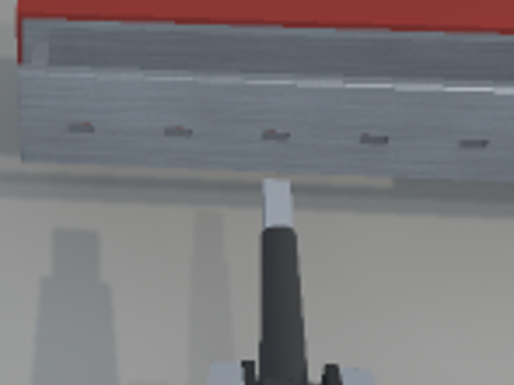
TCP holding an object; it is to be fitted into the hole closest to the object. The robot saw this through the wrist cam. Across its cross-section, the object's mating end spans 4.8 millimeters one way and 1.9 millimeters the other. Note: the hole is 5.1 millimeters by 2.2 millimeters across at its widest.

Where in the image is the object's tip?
(275, 183)
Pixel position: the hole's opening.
(275, 136)
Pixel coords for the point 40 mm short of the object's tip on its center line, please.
(283, 366)
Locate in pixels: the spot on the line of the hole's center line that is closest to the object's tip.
(277, 171)
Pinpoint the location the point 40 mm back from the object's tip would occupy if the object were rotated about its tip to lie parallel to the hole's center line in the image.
(286, 362)
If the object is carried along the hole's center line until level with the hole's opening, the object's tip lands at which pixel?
(273, 148)
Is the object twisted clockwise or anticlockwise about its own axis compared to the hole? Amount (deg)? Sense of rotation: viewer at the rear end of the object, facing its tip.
Can't tell exactly from this view: probably between 33.0° clockwise and 10.0° anticlockwise. I'd look again from closer, or from another side.
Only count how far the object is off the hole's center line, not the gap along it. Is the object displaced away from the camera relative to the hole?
Yes
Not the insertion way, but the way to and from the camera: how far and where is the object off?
3.0 mm too far from the camera
